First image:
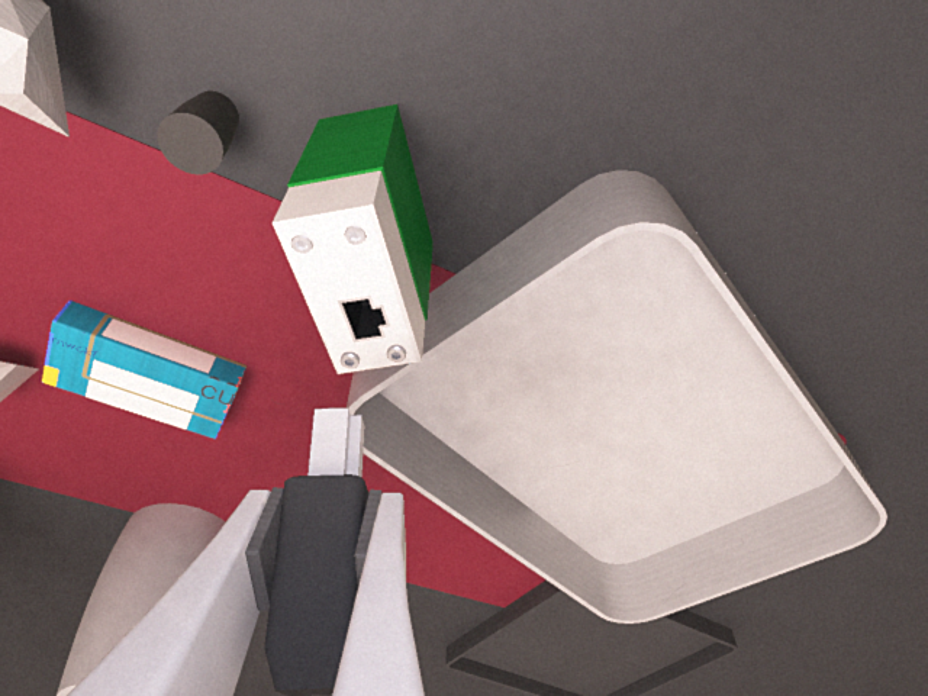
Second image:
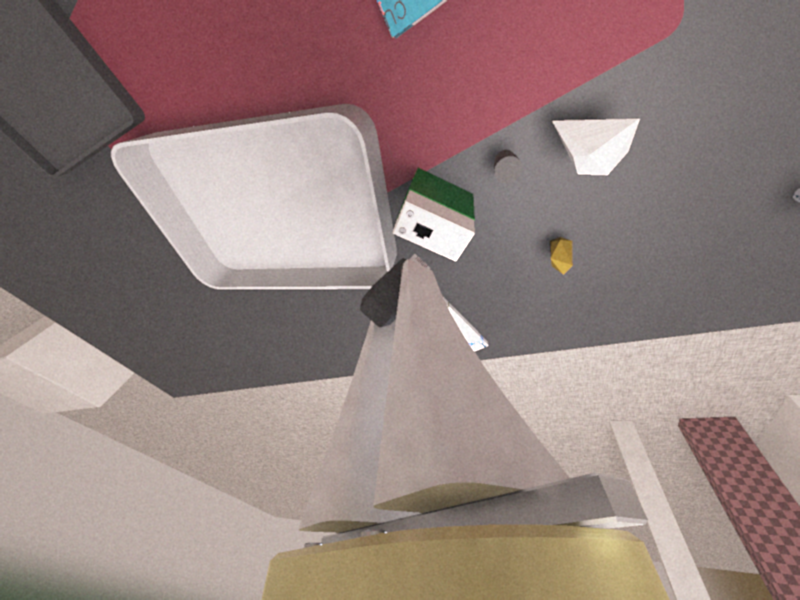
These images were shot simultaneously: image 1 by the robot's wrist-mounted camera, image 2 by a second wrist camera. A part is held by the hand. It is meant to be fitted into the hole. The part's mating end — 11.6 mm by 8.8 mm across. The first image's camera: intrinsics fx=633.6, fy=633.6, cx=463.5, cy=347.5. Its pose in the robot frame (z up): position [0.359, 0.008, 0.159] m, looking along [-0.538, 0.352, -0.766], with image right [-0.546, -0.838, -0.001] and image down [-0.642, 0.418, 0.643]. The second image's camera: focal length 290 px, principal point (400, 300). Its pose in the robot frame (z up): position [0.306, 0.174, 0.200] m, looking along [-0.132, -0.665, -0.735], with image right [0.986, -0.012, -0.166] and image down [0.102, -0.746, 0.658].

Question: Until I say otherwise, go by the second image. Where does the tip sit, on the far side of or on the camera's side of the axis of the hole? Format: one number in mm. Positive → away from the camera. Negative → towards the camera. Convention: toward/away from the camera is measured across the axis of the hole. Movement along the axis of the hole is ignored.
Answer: 0

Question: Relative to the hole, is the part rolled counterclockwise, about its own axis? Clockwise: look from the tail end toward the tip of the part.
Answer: No

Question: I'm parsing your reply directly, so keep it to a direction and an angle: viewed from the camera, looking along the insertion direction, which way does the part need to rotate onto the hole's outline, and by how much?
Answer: counterclockwise 11°

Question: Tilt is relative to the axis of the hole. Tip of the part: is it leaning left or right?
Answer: Right.

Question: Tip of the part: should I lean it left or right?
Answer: Left.

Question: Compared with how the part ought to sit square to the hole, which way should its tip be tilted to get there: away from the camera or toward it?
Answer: Toward it

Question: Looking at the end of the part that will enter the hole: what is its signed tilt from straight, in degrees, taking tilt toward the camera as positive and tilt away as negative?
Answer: -5°

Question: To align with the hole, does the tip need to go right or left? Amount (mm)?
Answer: Left, 2 mm
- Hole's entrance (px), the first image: (362, 319)
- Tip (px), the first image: (336, 420)
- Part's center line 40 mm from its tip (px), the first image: (319, 629)
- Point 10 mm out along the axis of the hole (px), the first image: (356, 344)
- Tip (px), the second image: (419, 264)
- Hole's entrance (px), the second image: (423, 230)
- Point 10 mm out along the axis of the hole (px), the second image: (421, 238)
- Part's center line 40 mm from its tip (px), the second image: (385, 301)
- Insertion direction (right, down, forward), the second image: [0.17, -0.66, 0.73]
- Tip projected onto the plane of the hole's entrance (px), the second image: (426, 231)
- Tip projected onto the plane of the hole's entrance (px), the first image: (359, 313)

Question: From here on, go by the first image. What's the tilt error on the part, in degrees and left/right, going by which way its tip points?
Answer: 7° left

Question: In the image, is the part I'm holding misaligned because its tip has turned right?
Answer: No
